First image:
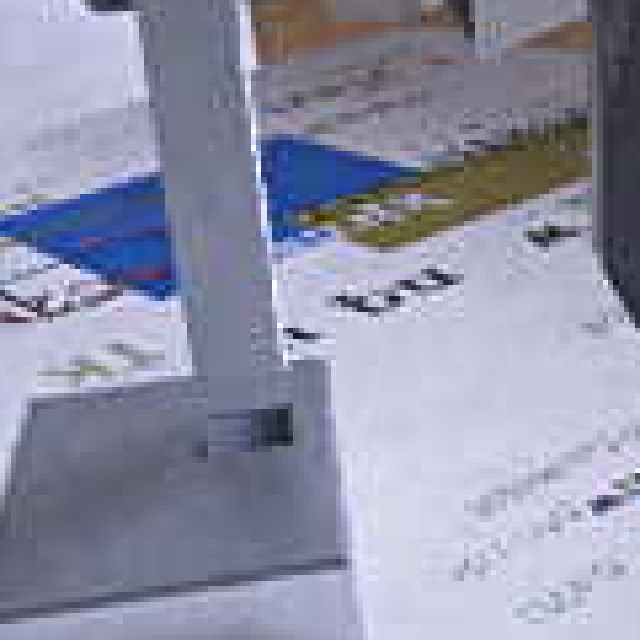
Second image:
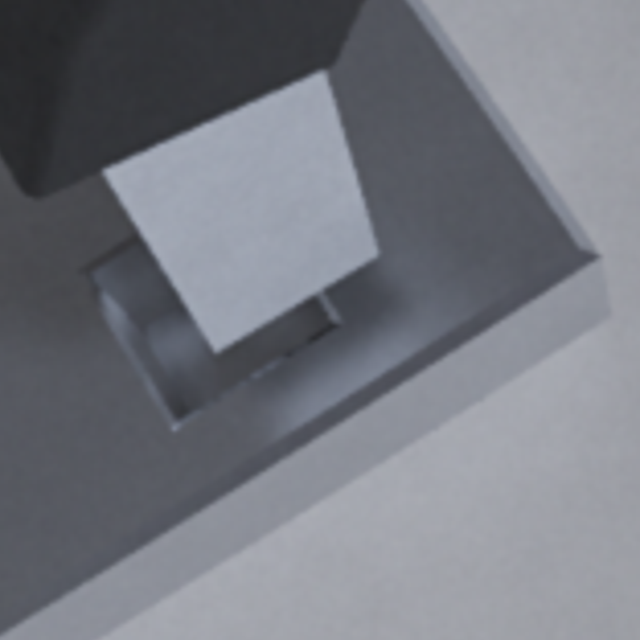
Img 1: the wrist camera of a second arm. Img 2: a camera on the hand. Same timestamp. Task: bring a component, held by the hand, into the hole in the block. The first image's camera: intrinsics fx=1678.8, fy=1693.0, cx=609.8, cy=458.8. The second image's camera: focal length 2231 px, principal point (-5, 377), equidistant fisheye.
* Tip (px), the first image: (240, 361)
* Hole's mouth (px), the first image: (246, 430)
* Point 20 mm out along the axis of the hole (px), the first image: (228, 336)
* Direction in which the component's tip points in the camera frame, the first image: [0.05, 0.91, 0.40]
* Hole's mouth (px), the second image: (207, 296)
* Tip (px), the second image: (250, 226)
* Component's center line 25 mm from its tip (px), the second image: (206, 133)
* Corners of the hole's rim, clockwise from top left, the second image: (86, 272), (239, 174), (332, 320), (174, 421)
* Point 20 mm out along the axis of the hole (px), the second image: (158, 233)
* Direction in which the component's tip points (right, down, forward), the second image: [0.25, 0.24, 0.94]
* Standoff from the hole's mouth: 12 mm
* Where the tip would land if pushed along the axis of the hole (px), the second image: (274, 263)
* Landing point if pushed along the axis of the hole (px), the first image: (250, 415)
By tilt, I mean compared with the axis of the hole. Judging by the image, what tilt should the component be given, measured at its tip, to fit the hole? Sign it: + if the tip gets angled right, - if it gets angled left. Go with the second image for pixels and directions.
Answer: 3°
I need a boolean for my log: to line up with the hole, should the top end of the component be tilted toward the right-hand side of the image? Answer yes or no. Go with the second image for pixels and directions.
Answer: no
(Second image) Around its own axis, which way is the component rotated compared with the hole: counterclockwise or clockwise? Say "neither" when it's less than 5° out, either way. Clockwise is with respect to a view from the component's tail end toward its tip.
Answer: neither
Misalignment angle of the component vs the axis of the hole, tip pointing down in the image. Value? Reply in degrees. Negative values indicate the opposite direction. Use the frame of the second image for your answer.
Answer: 0
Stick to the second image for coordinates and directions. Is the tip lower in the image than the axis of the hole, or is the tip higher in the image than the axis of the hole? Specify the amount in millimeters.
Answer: Higher, 3 mm
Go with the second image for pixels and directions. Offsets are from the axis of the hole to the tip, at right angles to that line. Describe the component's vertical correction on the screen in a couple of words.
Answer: Move it down
